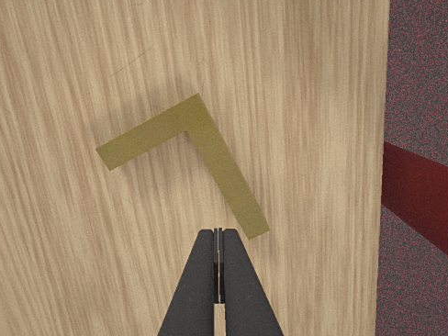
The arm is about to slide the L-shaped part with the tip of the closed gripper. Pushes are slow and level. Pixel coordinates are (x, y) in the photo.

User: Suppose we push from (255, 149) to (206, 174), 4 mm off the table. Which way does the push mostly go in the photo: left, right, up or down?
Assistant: left

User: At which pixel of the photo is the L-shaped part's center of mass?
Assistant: (196, 157)

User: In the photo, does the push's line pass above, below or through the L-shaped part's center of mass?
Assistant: Below it

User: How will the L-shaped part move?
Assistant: It slides, and turns clockwise by about 25° (seen from above).
